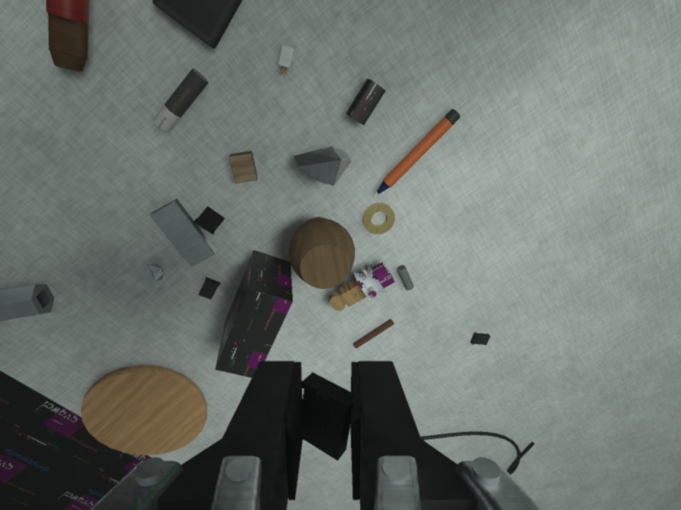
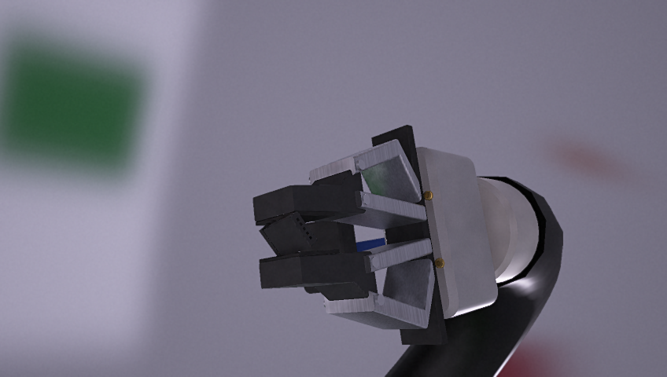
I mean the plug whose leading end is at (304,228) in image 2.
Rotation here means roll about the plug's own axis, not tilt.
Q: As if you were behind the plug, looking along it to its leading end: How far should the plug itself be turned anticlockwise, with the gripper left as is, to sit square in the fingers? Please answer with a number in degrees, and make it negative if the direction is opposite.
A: 32
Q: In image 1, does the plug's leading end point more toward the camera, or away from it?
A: Away
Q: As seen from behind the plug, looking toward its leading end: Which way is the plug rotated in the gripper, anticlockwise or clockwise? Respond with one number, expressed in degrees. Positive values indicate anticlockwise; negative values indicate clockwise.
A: -32
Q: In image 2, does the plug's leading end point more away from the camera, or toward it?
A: Toward
